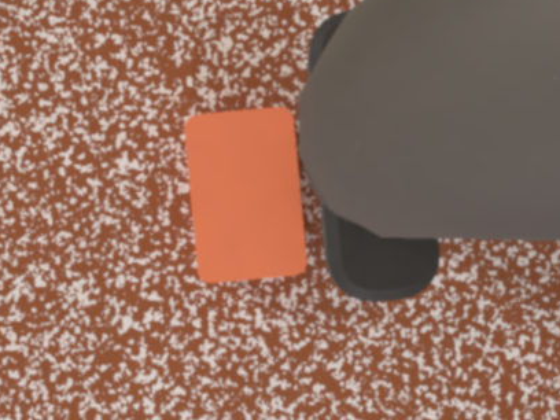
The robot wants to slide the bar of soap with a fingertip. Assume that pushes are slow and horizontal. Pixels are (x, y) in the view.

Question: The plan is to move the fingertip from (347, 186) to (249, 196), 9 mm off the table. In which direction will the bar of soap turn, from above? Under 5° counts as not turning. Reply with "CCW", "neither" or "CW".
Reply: neither

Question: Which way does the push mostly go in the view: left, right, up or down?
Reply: left
